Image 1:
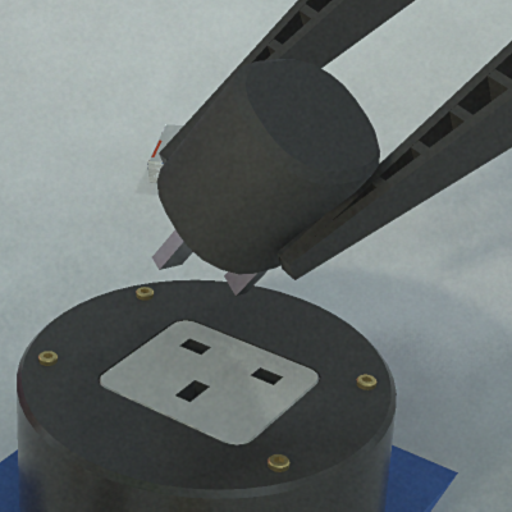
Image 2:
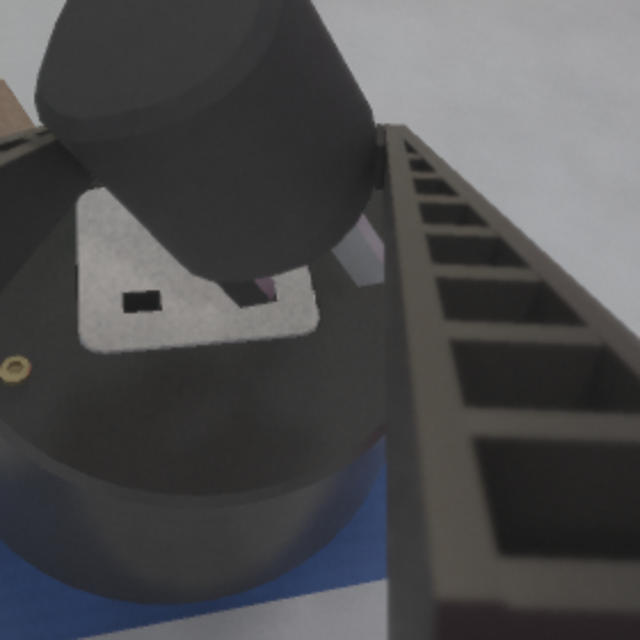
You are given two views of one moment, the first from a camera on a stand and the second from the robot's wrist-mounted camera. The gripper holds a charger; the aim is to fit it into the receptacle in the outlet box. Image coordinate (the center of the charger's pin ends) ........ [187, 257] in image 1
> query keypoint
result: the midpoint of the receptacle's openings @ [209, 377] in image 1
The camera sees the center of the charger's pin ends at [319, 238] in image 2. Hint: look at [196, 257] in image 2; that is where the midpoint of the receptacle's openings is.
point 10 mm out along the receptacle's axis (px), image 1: [210, 343]
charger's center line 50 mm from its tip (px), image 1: [289, 140]
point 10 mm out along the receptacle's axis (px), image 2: [202, 224]
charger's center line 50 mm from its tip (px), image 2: [187, 60]
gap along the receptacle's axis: 22.0 mm
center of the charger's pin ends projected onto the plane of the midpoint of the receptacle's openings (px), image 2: [297, 312]
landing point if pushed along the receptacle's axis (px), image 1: [185, 329]
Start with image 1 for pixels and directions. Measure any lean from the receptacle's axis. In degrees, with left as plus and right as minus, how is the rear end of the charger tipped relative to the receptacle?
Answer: -28°
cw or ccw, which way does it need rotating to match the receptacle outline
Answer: ccw
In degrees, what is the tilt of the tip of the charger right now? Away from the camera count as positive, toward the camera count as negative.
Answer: +20°
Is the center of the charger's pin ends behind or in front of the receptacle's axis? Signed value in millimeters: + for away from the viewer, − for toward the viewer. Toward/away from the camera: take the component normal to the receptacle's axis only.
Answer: 22.0
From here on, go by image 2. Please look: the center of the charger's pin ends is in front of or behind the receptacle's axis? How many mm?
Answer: in front, 7.8 mm
